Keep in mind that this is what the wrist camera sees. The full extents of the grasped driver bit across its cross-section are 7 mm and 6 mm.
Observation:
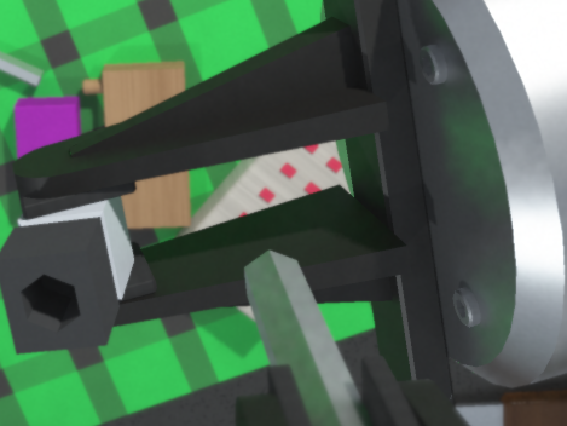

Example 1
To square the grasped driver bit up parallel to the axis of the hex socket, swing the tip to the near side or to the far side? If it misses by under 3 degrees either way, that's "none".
near side
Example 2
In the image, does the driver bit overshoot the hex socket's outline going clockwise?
Yes.
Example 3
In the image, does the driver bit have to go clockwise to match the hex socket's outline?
No.
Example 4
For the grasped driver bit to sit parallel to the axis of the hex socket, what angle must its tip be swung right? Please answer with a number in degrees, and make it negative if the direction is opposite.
10
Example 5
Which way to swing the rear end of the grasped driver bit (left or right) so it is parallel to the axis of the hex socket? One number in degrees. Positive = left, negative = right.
10
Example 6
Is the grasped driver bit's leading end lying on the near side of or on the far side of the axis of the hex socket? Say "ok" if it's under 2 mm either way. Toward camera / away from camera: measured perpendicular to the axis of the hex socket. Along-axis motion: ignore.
near side
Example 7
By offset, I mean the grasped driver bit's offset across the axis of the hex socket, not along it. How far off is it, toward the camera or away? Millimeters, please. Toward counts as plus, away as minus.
+12.2 mm
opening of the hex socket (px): (50,303)
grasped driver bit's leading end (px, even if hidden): (271,276)
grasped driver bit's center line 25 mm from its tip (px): (319,399)
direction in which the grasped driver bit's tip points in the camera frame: [-0.06, -0.19, 0.98]
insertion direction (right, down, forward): [0.14, -0.23, 0.96]
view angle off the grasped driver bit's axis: 27 degrees
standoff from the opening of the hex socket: 1.9 mm
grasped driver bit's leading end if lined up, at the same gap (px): (46,311)
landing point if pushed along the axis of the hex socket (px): (271,268)
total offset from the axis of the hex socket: 27.1 mm
